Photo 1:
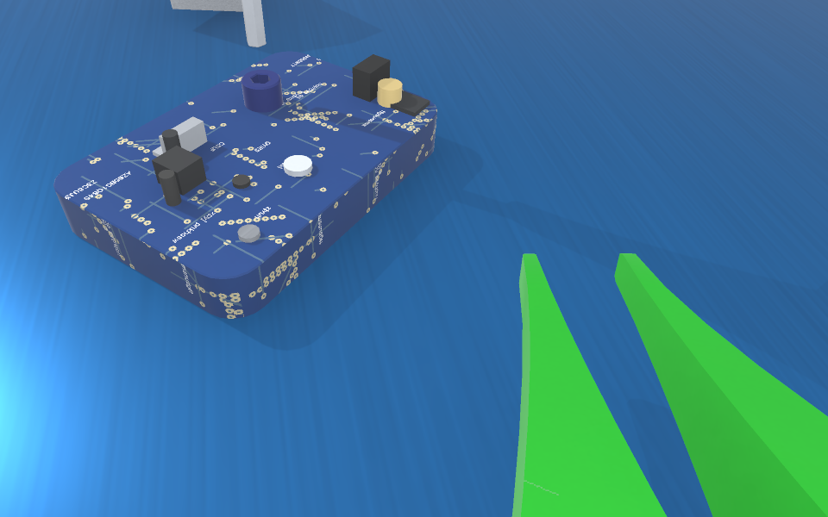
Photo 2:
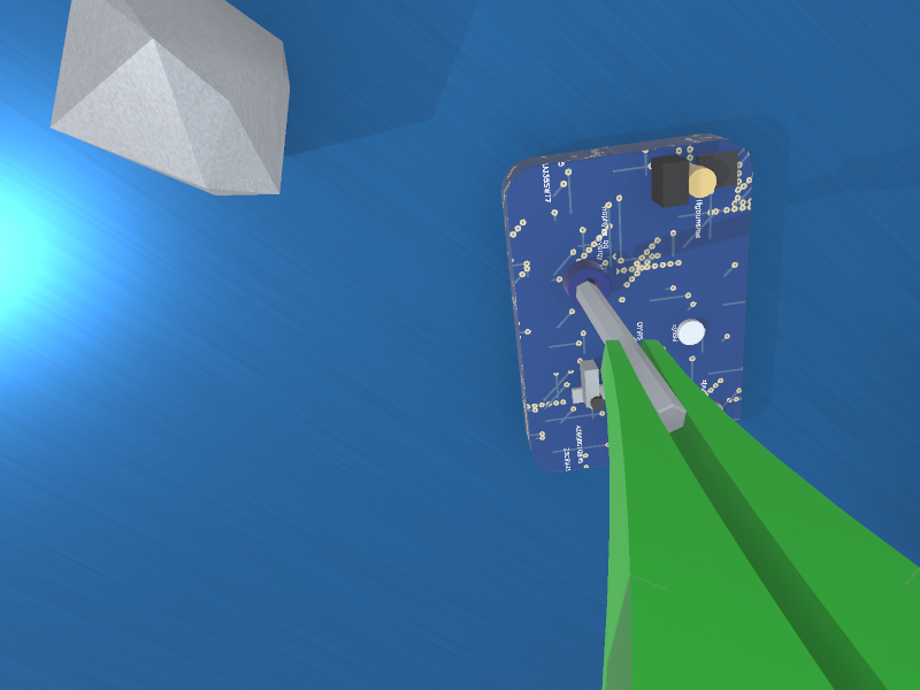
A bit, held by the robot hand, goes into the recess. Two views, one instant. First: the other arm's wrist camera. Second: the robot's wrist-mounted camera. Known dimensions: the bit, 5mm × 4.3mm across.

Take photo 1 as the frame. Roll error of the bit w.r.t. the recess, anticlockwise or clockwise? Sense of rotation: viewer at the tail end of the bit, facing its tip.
Clockwise
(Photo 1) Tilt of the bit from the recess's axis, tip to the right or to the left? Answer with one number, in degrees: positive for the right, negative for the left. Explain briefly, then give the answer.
Tip at (256, 43)
10 mm back along its center line: (251, 4)
If it were straight, that would be at (251, 4)
The difference has a component of 0.0 px to the left
At about 4.23 px/mm, that's 0.0 / 4.23 = 0.0 mm
Its tail end leans asin(0.0 / 10) = 0° that way
So: 0
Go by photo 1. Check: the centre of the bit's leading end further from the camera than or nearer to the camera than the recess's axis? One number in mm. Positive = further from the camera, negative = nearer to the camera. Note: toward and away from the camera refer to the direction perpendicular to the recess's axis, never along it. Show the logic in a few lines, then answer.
Photo 1: tip at (256, 43), recess at (260, 78)
Photo 2: tip at (586, 291), recess at (590, 289)
Let g be the gap along the axis, d the offset away from photo 1's camera, and s the offset to the right in photo 1
s ≈ 0.0 mm
In photo 1 it looks 8.4 mm out along the axis: 0.88 g + 0.47 d = 8.4
In photo 2 it looks -0.1 mm out along the axis: 0.4 g - 0.88 d - 0.26 s = -0.1
Solving: g = 7.6 mm, d = 3.6 mm
So: 3.6
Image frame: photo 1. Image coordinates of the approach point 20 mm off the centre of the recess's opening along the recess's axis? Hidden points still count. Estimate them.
(251, 0)
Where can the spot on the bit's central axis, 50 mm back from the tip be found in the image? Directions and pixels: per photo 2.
(658, 401)
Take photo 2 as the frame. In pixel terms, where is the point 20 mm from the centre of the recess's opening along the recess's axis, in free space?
(612, 321)
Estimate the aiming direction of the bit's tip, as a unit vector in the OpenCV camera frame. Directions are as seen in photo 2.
[-0.05, -0.41, 0.91]
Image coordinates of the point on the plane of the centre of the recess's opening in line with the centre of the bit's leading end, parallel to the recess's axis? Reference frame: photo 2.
(578, 280)
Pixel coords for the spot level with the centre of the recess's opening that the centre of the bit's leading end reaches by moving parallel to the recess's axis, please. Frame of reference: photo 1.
(260, 71)
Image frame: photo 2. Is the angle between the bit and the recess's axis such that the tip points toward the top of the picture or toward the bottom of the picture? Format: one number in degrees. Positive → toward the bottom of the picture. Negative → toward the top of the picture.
0
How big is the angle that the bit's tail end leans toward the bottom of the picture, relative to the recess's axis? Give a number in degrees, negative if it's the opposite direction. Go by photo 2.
0
